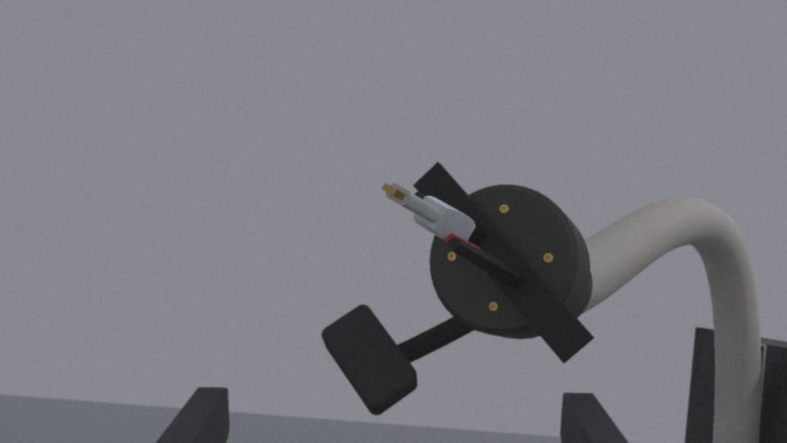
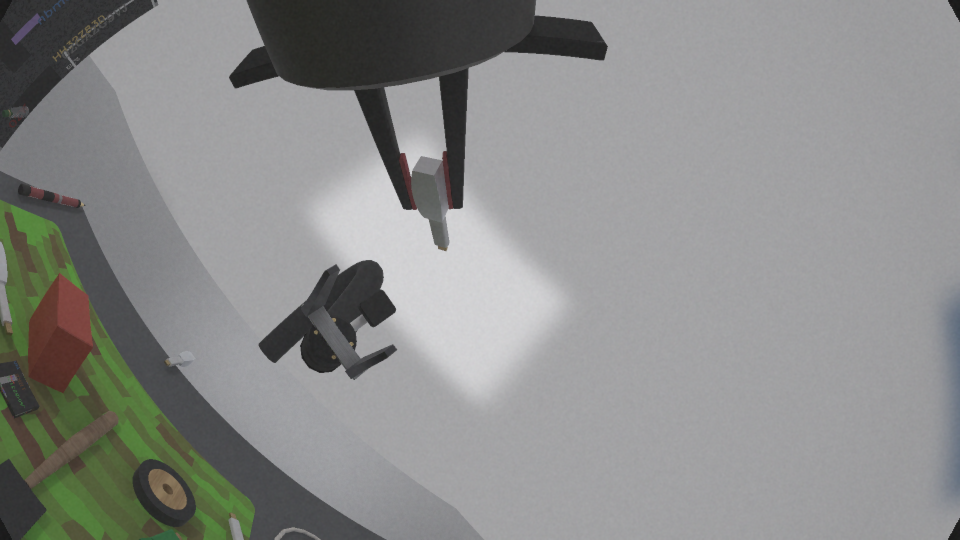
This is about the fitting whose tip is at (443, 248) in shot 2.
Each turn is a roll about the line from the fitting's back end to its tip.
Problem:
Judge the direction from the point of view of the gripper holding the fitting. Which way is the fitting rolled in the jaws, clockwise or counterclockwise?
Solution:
Clockwise
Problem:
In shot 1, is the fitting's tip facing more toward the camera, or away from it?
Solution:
Toward
